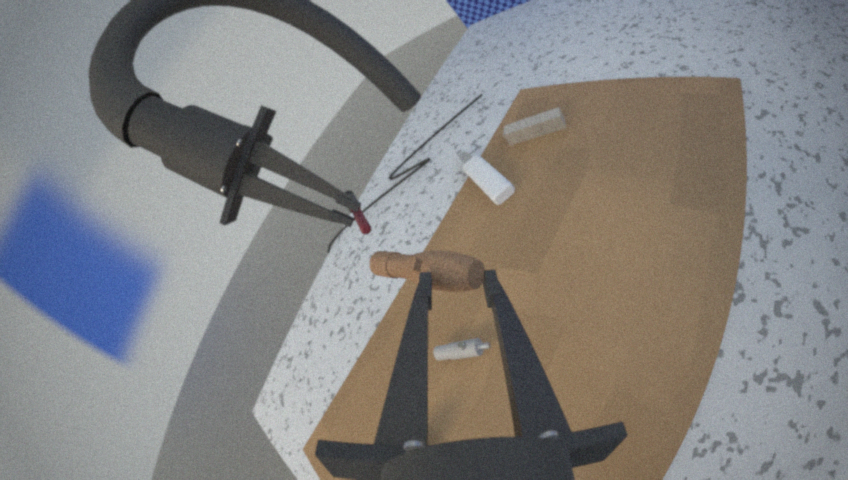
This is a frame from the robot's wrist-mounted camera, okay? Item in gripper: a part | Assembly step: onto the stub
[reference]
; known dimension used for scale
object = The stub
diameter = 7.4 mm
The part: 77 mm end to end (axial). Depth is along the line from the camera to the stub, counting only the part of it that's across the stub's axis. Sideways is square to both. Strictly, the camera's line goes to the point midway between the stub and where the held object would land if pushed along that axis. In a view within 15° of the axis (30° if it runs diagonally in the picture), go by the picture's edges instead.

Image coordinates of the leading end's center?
[379, 263]
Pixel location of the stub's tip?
[366, 229]
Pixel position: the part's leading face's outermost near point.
[373, 253]
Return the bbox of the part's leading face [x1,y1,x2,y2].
[369, 250, 389, 275]
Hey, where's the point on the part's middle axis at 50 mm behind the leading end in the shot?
[435, 269]
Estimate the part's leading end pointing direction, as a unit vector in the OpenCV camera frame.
[-0.69, -0.02, 0.72]
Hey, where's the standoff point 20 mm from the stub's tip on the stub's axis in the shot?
[372, 240]
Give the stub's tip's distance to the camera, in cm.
21.2 cm
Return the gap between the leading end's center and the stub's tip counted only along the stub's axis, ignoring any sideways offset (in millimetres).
8.5 mm
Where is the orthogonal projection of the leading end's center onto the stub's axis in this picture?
[368, 234]
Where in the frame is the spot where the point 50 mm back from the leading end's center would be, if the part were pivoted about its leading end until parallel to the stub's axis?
[399, 302]
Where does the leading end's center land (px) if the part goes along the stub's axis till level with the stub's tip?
[376, 258]
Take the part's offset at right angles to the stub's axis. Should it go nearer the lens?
Yes
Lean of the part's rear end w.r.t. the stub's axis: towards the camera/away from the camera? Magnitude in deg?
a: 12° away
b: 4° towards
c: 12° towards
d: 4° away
b
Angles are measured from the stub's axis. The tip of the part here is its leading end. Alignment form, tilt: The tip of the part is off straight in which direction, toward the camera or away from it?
The tip is off straight by 4° away from the camera.
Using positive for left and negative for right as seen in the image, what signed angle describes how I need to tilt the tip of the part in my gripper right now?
-30°
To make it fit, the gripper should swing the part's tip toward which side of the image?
Right
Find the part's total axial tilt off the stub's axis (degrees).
30°
